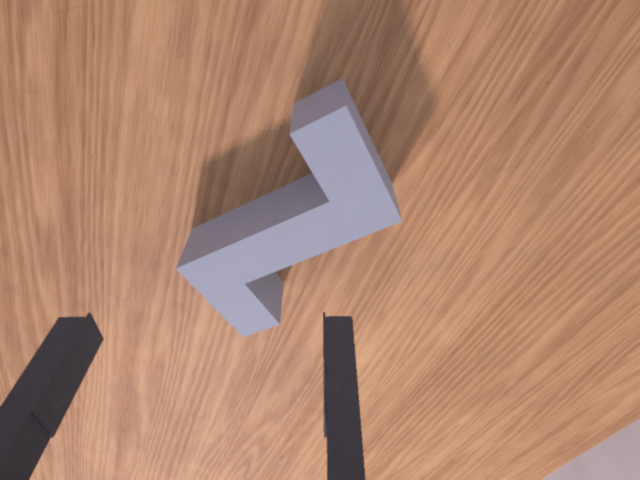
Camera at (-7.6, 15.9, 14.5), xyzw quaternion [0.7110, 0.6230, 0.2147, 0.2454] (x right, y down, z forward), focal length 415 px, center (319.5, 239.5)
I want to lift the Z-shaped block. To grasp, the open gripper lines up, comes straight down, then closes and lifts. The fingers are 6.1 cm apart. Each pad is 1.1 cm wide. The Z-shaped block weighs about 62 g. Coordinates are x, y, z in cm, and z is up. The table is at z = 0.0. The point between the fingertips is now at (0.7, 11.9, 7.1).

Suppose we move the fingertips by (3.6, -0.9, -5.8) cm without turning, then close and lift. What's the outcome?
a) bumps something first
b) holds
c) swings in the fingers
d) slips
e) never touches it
b

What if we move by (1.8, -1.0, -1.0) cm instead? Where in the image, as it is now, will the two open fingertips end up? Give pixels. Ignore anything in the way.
(107, 342) and (298, 342)

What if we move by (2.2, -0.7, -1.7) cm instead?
(130, 329) and (311, 329)

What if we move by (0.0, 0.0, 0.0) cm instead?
(97, 325) and (323, 324)

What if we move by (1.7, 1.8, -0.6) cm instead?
(187, 340) and (387, 340)

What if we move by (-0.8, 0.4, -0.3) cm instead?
(104, 297) and (336, 296)

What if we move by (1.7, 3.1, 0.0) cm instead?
(225, 355) and (436, 355)
